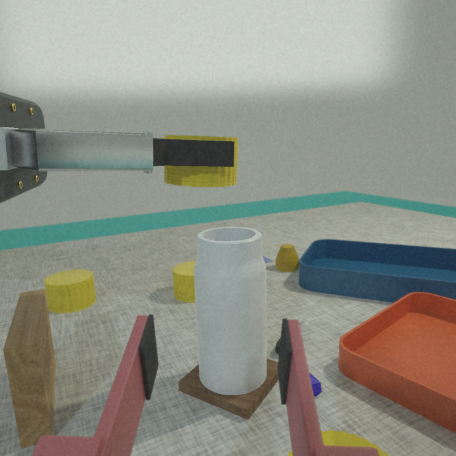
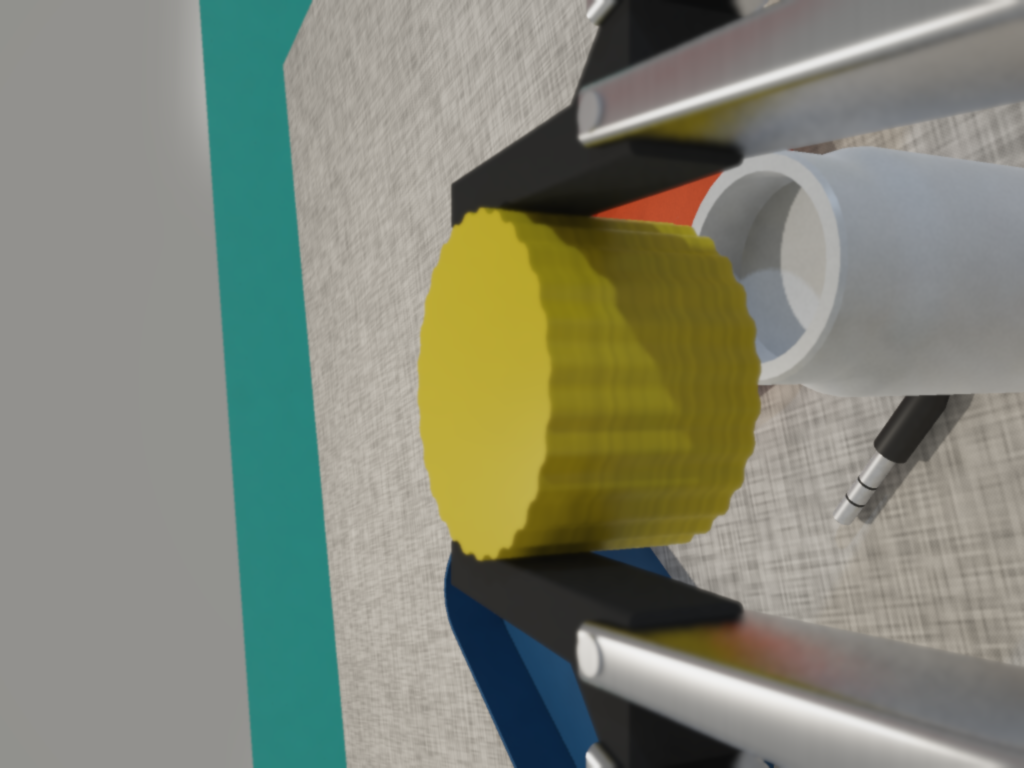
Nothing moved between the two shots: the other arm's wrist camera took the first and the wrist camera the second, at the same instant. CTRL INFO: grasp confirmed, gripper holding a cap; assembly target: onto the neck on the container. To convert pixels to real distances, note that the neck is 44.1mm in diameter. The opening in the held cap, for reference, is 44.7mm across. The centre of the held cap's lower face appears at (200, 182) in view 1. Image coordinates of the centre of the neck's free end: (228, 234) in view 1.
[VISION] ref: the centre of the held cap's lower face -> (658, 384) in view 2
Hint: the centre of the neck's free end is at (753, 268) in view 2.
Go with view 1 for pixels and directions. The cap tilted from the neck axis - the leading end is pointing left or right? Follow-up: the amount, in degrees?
Left, 4°

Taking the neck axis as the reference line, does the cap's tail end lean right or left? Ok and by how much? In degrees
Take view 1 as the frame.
Right, 4°

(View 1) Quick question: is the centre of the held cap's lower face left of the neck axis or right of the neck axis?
Left

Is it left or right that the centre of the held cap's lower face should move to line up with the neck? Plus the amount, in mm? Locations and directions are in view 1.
Right, 18.1 mm

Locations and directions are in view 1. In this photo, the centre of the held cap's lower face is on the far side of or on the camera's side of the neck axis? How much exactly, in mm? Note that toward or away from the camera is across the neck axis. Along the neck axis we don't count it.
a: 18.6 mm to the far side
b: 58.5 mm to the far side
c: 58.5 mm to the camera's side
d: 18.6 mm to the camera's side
a

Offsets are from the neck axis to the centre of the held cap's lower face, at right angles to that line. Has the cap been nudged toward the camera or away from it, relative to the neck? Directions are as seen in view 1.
Away from it

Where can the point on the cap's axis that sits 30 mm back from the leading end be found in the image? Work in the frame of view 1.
(201, 138)

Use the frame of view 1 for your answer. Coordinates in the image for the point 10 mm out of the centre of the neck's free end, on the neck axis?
(228, 219)

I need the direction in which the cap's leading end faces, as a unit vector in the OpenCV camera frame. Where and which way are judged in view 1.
[-0.04, 0.97, 0.22]

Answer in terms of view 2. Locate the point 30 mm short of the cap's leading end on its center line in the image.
(484, 384)

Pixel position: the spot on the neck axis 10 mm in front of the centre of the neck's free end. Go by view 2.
(712, 266)

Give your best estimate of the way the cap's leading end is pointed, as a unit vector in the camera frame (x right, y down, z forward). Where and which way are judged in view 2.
[0.91, 0.00, 0.41]

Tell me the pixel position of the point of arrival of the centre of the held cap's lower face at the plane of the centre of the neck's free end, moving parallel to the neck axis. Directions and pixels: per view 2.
(814, 381)

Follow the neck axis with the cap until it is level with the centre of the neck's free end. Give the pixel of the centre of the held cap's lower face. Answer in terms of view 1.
(202, 228)
